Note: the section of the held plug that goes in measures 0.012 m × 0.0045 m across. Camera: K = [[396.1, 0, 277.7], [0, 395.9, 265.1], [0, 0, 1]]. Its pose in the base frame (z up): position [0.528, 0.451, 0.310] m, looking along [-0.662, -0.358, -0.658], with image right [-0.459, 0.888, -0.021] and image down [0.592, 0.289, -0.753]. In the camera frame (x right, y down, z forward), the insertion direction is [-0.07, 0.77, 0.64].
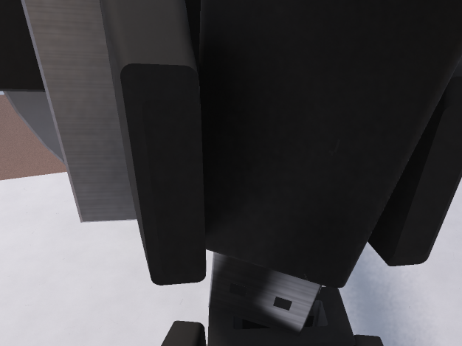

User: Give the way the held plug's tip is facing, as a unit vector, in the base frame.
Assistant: [-0.03, -0.24, -0.97]
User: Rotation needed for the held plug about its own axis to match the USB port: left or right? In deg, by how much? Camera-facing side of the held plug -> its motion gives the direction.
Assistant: Right, 19°
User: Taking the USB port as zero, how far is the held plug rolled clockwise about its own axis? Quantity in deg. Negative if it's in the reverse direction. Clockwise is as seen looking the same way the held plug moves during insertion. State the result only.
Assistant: 19
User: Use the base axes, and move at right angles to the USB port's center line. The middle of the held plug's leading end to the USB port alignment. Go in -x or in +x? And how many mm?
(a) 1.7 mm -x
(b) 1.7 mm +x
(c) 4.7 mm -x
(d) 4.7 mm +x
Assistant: a
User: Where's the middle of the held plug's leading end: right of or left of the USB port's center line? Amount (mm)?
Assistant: Left, 2.8 mm
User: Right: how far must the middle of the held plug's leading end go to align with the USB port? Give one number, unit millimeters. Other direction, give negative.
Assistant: 2.8
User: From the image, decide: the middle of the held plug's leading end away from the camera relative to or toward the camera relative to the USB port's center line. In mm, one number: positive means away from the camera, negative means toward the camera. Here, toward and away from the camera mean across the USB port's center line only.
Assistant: -0.6
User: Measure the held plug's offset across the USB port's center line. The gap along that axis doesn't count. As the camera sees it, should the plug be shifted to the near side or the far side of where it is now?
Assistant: the far side
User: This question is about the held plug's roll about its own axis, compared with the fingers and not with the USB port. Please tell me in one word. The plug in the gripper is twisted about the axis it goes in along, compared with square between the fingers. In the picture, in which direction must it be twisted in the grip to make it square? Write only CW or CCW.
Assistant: CCW
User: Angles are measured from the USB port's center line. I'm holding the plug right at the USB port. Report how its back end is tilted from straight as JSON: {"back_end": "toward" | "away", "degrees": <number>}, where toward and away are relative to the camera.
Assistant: {"back_end": "toward", "degrees": 9}
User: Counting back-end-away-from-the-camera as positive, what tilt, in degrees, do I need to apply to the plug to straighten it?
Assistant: 9 degrees
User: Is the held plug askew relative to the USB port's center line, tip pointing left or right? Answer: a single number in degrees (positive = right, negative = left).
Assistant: -7
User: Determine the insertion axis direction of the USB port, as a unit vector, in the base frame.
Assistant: [0.06, -0.07, -1.00]
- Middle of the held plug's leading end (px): (258, 309)
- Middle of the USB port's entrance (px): (279, 314)
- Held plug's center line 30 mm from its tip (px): (319, 74)
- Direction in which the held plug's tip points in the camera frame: [-0.18, 0.64, 0.74]
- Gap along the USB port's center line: 1.2 mm
